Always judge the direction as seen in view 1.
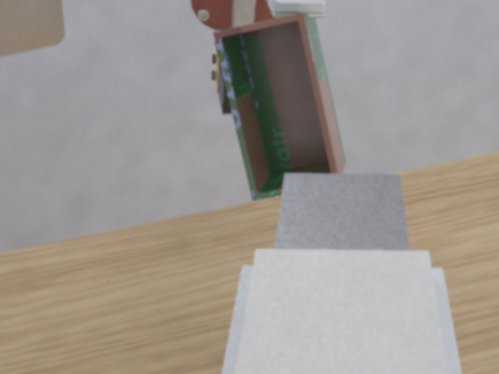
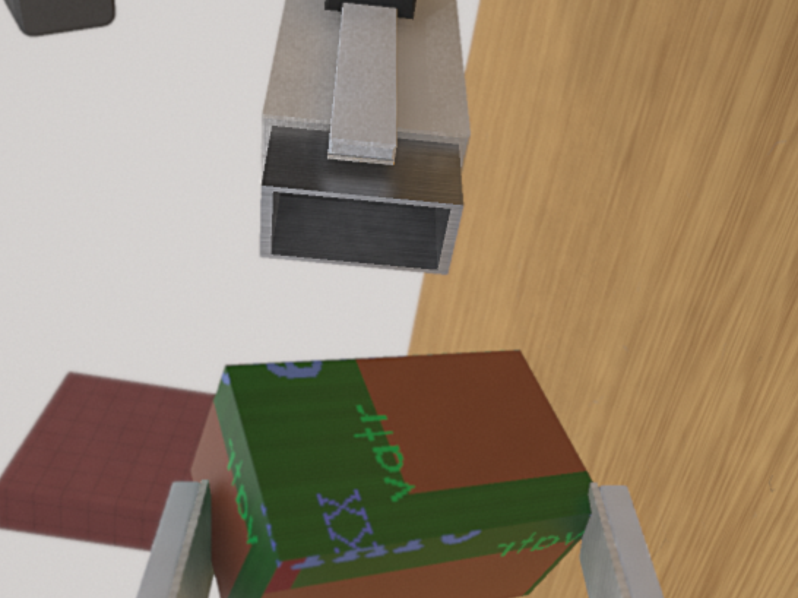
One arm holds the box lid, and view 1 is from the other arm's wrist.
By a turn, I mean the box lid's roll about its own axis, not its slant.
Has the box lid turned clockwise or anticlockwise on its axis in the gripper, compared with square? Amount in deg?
21° anticlockwise
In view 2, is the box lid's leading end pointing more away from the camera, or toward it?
away
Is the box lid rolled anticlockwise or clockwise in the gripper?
anticlockwise
